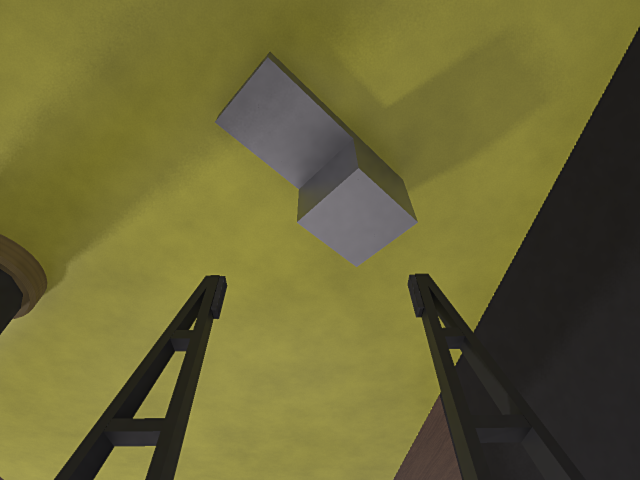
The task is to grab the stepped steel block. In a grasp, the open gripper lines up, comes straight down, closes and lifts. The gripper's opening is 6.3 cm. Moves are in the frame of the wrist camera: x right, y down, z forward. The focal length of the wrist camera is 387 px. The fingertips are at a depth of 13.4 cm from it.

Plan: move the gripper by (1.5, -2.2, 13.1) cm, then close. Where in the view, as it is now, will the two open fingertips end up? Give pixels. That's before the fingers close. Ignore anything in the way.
(294, 228) and (385, 228)

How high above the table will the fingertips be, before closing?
2.2 cm

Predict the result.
It slips out as the fingers close.

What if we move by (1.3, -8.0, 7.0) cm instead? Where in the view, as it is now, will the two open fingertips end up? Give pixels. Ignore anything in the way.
(282, 115) and (401, 115)

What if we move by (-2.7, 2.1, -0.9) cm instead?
(137, 347) and (332, 345)

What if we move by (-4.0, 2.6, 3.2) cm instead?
(149, 333) and (297, 331)

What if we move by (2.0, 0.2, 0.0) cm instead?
(283, 286) and (465, 284)

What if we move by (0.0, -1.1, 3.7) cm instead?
(247, 245) and (390, 244)

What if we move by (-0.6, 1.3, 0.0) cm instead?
(209, 318) and (391, 317)

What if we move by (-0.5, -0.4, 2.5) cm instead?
(229, 264) and (382, 263)

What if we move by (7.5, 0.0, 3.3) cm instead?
(419, 272) and (564, 271)
